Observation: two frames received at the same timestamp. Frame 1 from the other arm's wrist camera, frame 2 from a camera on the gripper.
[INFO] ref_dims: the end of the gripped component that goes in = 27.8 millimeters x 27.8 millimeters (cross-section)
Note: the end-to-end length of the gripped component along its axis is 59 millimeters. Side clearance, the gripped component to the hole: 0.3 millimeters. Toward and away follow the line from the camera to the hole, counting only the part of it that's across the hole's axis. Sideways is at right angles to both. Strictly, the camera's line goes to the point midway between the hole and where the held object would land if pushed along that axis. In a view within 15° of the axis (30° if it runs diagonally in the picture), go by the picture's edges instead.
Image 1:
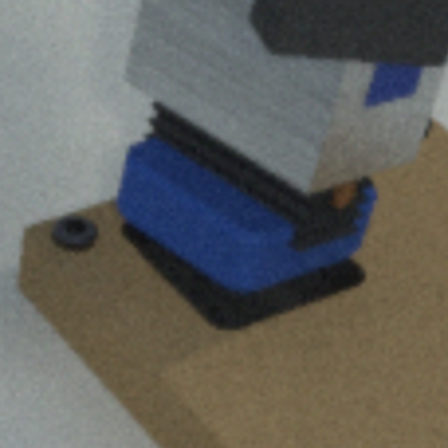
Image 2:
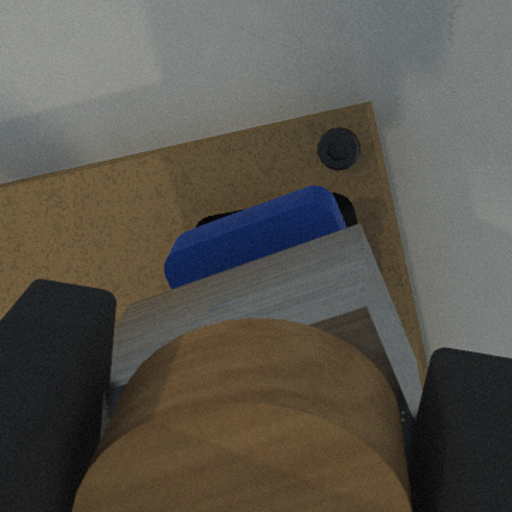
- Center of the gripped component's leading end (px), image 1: [235, 231]
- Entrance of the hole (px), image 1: [242, 252]
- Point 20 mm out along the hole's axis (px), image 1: [268, 139]
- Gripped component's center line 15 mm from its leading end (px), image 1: [262, 138]
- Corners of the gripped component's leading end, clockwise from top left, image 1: [111, 209], [233, 173], [360, 253], [238, 296]
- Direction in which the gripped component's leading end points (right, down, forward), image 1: [-0.14, 0.75, 0.65]
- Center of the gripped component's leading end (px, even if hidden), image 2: [278, 280]
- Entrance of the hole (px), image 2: [286, 284]
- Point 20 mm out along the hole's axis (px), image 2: [262, 325]
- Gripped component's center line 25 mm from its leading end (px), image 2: [266, 357]
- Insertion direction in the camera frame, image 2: [0.24, -0.21, 0.95]
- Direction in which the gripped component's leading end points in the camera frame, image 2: [0.12, -0.34, 0.93]
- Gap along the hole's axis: 4.5 mm
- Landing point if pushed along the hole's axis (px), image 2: [283, 272]
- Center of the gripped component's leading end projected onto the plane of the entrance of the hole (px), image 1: [230, 255]
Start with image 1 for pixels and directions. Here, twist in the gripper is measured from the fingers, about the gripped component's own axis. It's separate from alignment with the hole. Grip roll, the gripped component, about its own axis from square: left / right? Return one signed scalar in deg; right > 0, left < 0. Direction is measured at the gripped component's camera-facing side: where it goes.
31
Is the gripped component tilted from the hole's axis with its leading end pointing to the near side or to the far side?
Near side
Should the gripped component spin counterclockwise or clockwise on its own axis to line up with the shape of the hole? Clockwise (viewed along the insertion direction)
Clockwise
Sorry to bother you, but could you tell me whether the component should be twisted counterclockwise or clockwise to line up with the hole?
Clockwise
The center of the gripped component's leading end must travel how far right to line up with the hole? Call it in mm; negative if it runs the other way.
1.6
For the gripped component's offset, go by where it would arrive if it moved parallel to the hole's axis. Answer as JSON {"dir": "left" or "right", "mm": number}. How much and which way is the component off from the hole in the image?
{"dir": "left", "mm": 1.6}
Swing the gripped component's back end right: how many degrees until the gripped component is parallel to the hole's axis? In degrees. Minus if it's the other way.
-3
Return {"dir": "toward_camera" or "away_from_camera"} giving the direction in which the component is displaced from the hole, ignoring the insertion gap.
{"dir": "toward_camera"}
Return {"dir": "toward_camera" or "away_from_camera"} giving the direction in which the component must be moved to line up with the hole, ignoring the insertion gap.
{"dir": "away_from_camera"}
